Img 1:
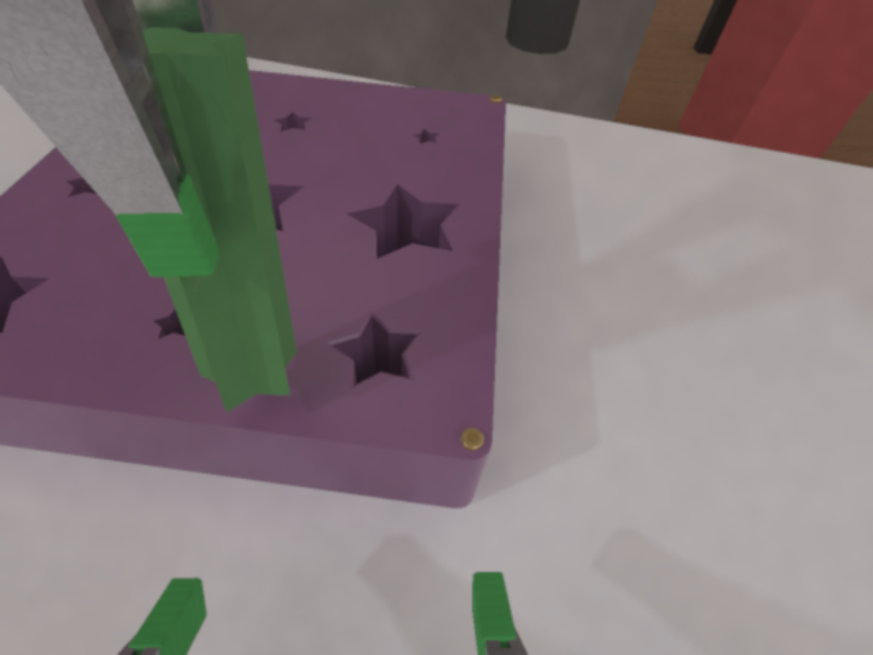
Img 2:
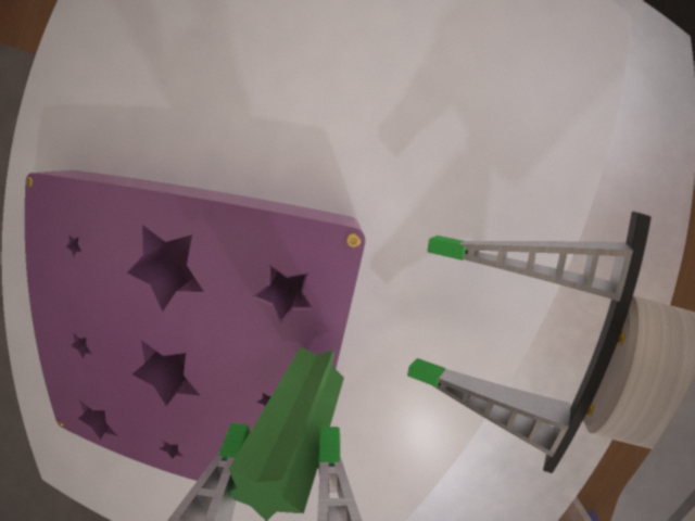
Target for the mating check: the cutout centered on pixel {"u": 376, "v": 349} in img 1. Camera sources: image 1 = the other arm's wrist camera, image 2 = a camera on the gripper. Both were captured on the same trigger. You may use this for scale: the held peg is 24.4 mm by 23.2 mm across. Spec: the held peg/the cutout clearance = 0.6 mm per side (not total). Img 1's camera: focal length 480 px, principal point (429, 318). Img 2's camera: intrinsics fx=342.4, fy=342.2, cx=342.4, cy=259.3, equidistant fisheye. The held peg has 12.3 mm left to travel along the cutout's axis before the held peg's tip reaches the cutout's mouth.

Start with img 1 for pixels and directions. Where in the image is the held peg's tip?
(252, 374)
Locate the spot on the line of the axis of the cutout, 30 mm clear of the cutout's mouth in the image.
(372, 280)
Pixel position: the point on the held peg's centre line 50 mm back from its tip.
(204, 195)
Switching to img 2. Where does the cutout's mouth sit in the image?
(284, 294)
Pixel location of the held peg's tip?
(317, 368)
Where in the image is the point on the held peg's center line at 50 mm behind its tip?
(285, 440)
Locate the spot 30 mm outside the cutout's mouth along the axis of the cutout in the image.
(273, 321)
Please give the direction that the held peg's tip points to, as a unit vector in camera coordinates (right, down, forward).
[0.15, -0.22, 0.96]
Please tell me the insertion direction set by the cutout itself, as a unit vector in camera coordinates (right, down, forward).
[-0.02, -0.25, 0.97]
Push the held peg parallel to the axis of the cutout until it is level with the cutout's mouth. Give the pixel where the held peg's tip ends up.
(318, 354)
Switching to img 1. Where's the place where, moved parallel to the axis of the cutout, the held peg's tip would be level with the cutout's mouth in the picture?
(263, 397)
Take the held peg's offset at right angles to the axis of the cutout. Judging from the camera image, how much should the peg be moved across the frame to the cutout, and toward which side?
34.4 mm toward the right
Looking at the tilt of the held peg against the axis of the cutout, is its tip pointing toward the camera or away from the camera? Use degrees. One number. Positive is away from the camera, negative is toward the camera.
-9
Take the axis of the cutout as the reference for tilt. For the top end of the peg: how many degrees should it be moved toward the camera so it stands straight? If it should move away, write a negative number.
+9°
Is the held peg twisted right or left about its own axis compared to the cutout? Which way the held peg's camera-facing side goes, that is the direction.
right
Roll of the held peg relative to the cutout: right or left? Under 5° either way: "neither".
right
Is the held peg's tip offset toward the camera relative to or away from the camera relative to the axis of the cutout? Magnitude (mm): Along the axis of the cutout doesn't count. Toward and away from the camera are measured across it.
toward, 7.1 mm
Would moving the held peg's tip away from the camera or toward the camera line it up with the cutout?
away
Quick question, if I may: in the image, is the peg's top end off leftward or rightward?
It is off 4° rightward.
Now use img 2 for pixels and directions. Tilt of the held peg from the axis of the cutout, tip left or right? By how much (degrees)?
right, 10°
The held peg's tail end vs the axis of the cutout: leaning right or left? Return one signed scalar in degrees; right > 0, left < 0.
-10
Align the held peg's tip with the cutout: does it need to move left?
yes
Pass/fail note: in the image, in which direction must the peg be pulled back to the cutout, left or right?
Left
